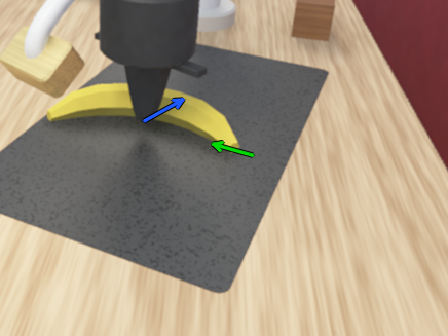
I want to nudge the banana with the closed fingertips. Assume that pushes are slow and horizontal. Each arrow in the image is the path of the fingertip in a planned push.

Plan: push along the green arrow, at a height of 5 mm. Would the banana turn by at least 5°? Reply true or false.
false
